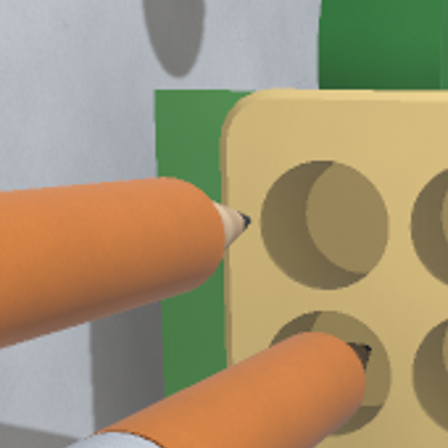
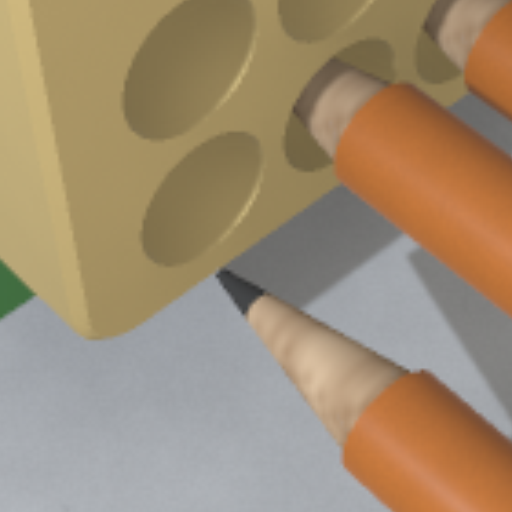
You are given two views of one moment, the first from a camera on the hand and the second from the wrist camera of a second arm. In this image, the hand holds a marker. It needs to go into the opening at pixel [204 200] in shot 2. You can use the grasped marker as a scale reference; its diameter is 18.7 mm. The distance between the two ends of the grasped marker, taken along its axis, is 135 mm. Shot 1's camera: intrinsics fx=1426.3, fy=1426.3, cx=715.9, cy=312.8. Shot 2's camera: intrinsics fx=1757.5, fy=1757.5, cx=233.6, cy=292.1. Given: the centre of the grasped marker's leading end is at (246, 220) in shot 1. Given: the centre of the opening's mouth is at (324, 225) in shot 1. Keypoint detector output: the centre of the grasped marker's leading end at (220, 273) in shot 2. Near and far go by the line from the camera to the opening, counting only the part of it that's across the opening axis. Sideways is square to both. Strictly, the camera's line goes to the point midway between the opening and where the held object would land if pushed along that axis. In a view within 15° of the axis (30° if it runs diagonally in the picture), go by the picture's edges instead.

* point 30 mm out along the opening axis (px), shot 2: (341, 316)
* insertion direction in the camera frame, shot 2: [-0.66, -0.57, 0.49]
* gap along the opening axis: 0.37 cm
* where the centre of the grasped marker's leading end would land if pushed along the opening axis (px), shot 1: (252, 219)
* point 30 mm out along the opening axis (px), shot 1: (273, 238)
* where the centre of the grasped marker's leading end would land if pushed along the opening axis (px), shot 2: (204, 259)
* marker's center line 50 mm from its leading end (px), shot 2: (450, 476)
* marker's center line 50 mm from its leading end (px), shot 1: (133, 242)
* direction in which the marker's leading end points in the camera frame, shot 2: [-0.65, -0.58, 0.49]
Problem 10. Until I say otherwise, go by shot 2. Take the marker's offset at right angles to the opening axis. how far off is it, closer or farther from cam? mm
farther, 11.6 mm
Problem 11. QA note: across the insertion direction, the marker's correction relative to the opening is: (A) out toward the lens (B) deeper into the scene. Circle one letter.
A
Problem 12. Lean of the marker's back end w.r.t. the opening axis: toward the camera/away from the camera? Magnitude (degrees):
0 degrees
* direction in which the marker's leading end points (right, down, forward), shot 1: [0.01, -0.13, 0.99]
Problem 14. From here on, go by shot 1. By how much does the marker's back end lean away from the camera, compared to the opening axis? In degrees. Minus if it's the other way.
0
